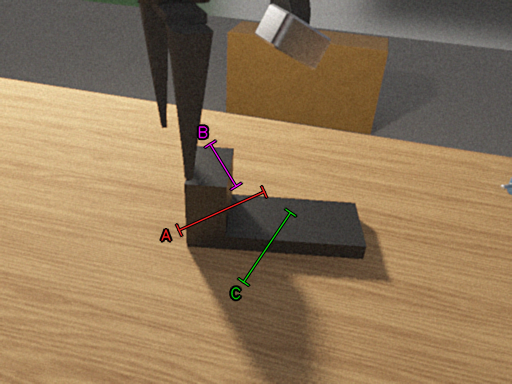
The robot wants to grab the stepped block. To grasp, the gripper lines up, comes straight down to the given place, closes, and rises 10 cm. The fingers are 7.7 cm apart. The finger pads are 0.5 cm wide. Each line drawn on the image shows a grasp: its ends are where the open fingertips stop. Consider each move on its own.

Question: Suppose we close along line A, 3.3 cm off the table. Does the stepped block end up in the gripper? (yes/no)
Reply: no

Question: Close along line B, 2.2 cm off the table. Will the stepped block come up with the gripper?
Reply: No
